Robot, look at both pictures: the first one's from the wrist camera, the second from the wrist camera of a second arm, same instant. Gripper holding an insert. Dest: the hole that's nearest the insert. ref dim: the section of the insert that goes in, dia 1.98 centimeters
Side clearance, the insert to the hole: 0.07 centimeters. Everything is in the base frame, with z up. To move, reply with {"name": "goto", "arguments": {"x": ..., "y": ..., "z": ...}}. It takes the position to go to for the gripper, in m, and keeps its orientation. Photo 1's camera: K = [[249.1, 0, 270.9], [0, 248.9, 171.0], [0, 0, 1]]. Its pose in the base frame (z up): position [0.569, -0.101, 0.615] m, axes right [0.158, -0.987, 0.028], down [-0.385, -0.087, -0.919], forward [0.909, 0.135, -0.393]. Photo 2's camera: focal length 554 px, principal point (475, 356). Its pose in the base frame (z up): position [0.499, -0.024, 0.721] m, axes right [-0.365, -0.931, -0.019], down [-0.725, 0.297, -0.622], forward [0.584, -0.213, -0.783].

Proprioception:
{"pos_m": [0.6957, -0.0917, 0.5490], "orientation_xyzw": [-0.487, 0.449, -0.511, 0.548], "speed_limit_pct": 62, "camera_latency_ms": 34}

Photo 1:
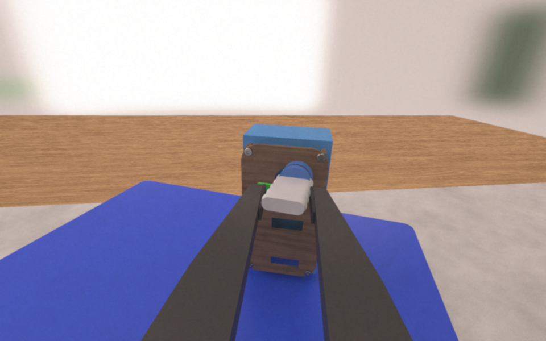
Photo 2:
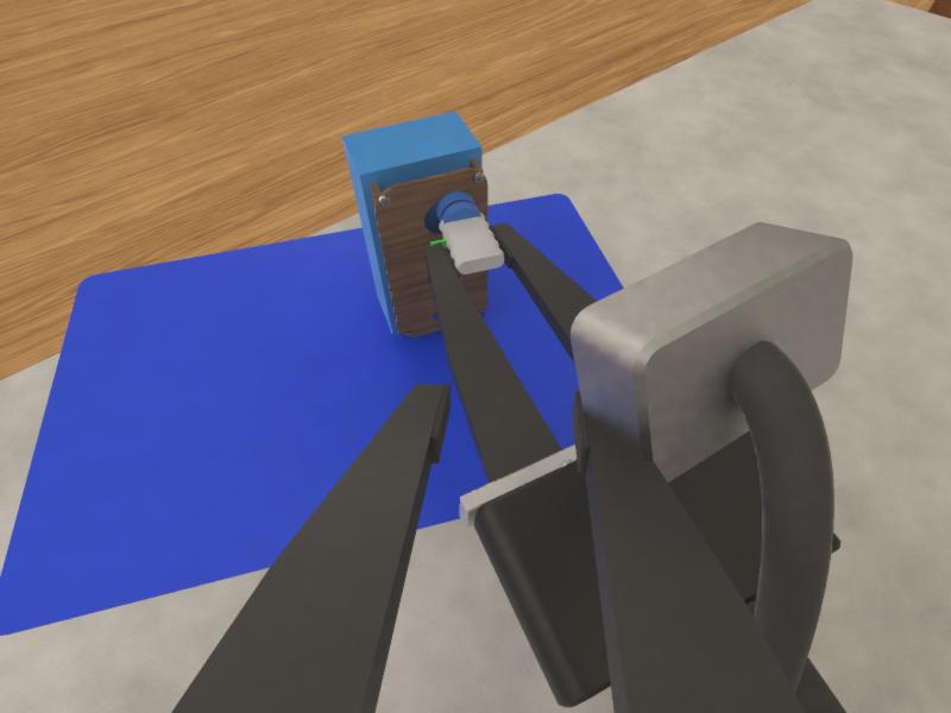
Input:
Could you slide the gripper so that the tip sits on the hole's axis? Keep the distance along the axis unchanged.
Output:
{"name": "goto", "arguments": {"x": 0.6957, "y": -0.0863, "z": 0.5420}}
